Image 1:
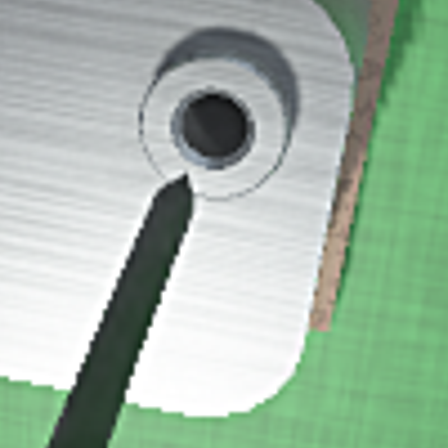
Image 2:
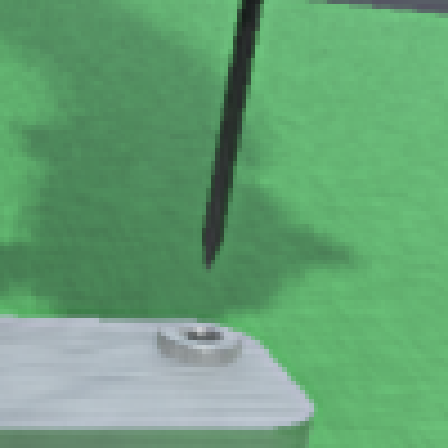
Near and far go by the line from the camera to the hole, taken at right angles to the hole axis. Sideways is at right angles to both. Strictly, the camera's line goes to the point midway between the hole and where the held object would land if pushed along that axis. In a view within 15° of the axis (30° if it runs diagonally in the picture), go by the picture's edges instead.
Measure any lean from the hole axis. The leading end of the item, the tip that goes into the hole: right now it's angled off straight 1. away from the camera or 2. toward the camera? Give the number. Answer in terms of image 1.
2
